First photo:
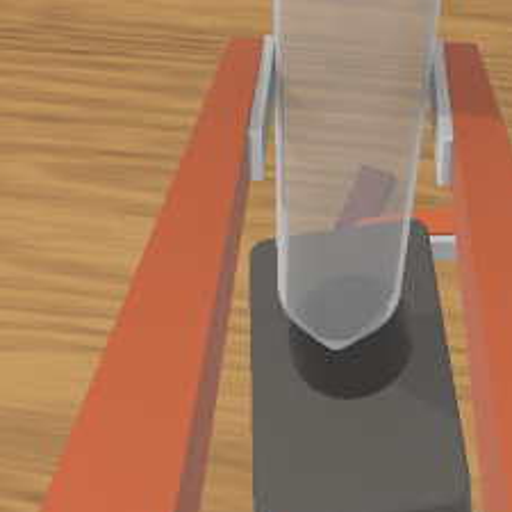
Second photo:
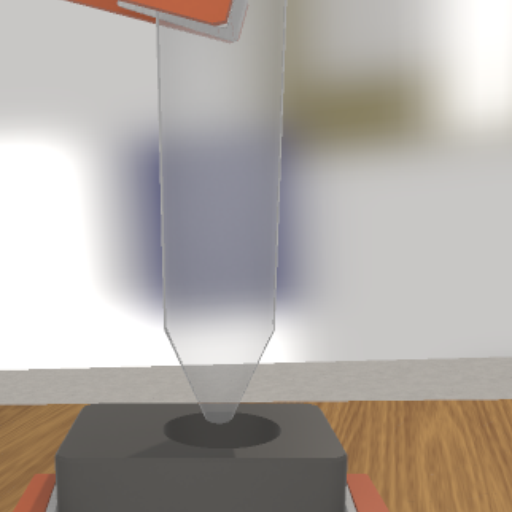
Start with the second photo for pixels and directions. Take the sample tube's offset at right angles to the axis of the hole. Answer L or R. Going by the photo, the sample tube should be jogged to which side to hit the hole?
R
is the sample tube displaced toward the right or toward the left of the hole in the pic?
toward the left
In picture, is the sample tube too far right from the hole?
No
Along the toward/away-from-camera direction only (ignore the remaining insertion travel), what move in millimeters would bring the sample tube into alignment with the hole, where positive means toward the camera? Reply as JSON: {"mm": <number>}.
{"mm": 3}
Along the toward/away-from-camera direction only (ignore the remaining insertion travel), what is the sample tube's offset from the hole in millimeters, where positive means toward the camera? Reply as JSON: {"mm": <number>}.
{"mm": -3}
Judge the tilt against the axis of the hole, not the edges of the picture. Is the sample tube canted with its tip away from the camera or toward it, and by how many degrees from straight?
Tip away from the camera, 8°
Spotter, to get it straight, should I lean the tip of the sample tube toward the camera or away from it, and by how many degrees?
Toward the camera, 8°
